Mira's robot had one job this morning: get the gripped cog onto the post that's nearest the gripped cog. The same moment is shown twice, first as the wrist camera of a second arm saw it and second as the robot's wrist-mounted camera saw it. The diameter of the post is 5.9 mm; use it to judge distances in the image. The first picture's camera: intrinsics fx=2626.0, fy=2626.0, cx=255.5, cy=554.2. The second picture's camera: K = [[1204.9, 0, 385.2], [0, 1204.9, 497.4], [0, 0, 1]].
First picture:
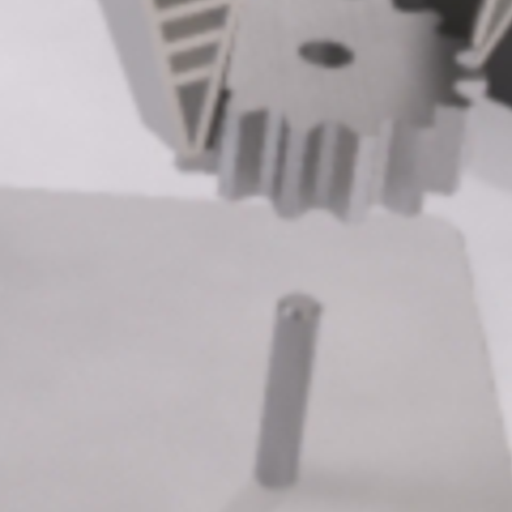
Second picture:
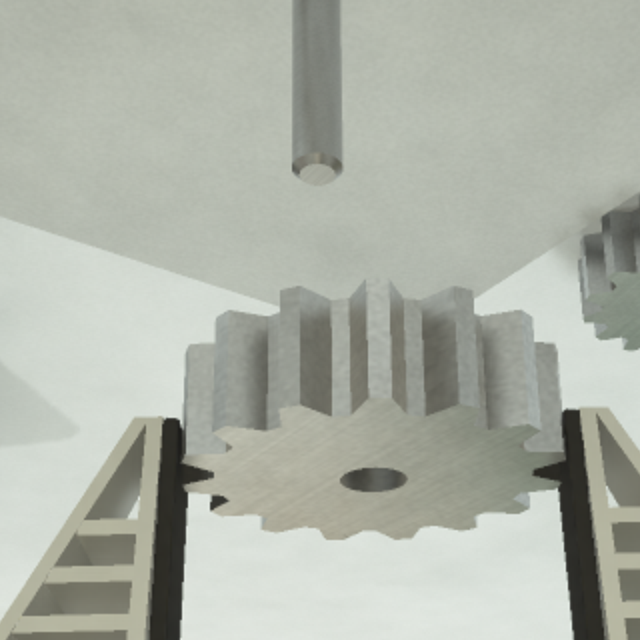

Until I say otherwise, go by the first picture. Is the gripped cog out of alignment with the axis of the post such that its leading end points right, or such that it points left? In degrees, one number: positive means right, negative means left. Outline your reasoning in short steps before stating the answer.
Leading end at (314, 140)
10 mm back along its center line: (324, 66)
If it were straight, that would be at (324, 66)
The difference has a component of 0.0 px right
At about 8.49 px/mm, that's 0.0 / 8.49 = 0.0 mm
Its tail end leans asin(0.0 / 10) = 0° that way
Final answer: 0

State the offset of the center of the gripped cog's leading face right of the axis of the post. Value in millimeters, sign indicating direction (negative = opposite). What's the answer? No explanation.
-1.1

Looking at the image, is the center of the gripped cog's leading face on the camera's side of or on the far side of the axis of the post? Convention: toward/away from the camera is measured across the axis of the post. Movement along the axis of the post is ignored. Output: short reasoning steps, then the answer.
The first picture: leading end at (314, 140), post at (300, 301)
The second picture: leading end at (371, 374), post at (317, 175)
Let g be the gap along the axis, d the offset away from the first picture's camera, and s the offset to the right in the first picture
s ≈ -1.1 mm
In the first picture it looks 19.3 mm out along the axis: 0.84 g + 0.54 d = 19.3
In the second picture it looks 5.4 mm across the axis (right is positive): -0.66 d - 0.75 s = 5.4
Solving: g = 27.4 mm, d = -6.9 mm
Final answer: camera's side
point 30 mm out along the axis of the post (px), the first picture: (329, 95)
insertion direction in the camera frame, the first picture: [-0.11, 0.78, 0.62]
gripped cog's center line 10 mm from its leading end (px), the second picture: (373, 465)
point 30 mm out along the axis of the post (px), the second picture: (318, 415)
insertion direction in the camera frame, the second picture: [-0.02, -0.94, 0.35]
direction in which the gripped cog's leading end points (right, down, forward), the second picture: [-0.02, -0.94, 0.35]
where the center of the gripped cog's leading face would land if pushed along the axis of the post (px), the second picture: (366, 151)
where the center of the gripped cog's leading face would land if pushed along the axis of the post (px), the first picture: (287, 329)

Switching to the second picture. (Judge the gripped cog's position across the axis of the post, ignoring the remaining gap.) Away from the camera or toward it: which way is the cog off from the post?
toward

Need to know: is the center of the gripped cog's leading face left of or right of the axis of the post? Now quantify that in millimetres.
right, 5.5 mm

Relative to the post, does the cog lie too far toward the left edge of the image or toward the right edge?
It lies too far toward the right edge.
